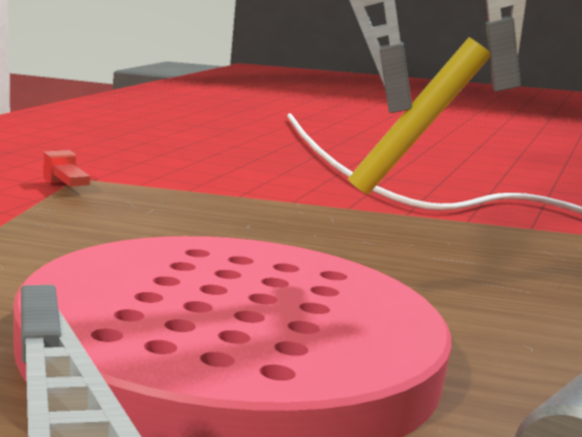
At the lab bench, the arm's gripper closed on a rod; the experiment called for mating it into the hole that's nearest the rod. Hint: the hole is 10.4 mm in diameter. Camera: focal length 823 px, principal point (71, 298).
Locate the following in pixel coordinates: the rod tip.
(358, 186)
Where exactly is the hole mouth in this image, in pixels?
(333, 275)
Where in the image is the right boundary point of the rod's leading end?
(369, 194)
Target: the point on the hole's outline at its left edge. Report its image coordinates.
(319, 273)
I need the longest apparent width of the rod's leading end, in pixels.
26
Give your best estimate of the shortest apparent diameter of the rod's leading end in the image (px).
4
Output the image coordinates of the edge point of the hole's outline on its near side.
(332, 280)
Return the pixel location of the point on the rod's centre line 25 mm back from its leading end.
(407, 130)
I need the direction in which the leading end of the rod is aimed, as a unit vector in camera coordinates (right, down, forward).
[-0.53, 0.72, 0.45]
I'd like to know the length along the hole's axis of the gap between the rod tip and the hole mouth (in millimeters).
35
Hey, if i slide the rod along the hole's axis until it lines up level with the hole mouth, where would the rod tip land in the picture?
(345, 275)
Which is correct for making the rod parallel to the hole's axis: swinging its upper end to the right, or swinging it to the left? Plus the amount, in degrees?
32° left
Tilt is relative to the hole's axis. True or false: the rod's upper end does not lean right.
false
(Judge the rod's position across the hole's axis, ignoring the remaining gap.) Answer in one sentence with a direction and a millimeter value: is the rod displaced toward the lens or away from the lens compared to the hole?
It is displaced 2 mm away from the lens.
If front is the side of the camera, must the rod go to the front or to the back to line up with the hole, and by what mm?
To the front, 2 mm.
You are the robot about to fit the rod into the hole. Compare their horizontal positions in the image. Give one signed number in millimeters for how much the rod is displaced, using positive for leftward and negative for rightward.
-4 mm
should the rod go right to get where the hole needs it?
no
